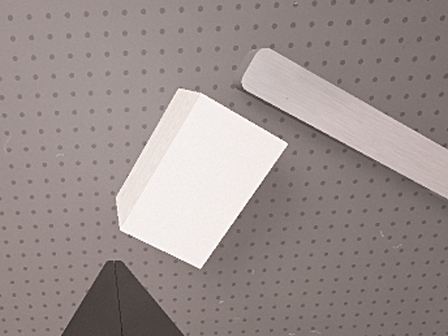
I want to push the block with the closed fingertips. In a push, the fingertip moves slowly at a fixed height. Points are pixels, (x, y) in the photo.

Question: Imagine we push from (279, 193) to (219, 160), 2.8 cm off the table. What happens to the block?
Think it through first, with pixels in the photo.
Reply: In the photo, it goes mostly left.
The center of mass is at (189, 174).
The push's line passes above the center of mass.
Pushing left, above the center of mass, turns it counterclockwise.
Answer: It slides, and turns counterclockwise by about 25° (seen from above).
